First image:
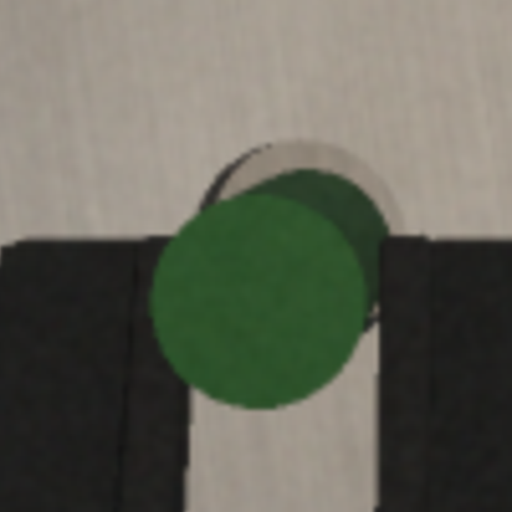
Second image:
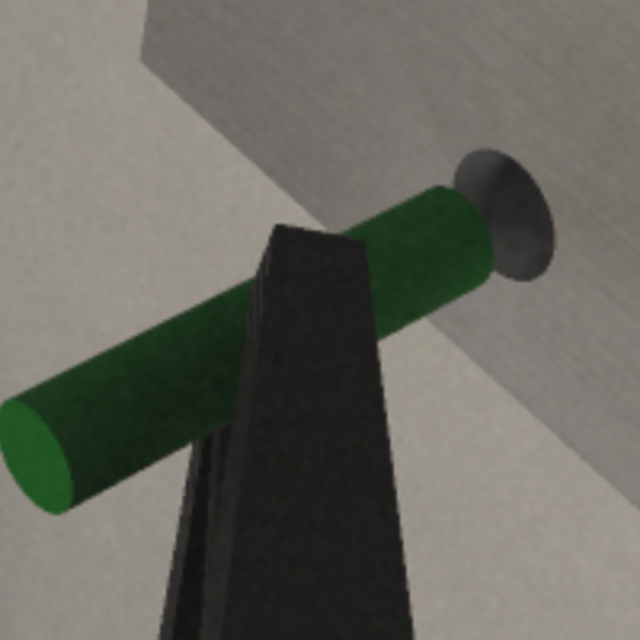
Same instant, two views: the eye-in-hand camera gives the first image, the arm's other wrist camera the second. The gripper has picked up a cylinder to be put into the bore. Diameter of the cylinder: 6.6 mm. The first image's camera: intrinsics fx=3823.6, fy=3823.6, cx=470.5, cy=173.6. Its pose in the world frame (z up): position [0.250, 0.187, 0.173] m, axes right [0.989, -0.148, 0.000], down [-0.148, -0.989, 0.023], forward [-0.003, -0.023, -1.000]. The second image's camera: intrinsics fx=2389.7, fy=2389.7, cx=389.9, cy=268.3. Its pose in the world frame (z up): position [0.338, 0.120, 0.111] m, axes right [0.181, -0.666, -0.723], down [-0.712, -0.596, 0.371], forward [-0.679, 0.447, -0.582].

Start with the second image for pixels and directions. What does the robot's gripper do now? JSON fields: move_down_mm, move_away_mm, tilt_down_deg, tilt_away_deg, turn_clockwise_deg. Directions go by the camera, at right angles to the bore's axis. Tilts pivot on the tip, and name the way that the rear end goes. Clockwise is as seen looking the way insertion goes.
{"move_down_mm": 0.2, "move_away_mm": 0.5, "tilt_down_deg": 0, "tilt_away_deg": 0, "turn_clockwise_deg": 0}
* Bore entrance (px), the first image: (299, 247)
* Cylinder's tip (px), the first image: (307, 254)
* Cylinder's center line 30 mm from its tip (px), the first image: (260, 300)
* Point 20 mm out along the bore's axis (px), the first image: (273, 272)
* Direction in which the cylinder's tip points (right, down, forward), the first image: [0.01, -0.03, 1.00]
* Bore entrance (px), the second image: (502, 215)
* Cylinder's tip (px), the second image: (454, 237)
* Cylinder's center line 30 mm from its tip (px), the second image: (49, 449)
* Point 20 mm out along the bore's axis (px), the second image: (254, 343)
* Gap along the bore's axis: 4 mm
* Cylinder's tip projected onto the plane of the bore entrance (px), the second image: (506, 210)
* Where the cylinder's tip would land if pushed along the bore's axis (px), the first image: (312, 249)
